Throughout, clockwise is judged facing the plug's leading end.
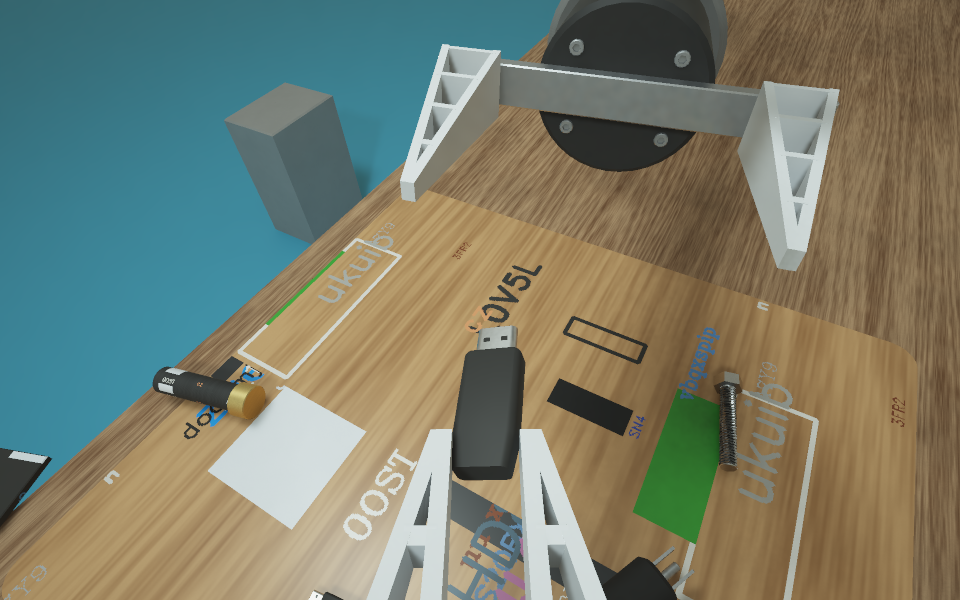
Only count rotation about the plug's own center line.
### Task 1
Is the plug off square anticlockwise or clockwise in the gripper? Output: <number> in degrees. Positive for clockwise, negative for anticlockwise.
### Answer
16
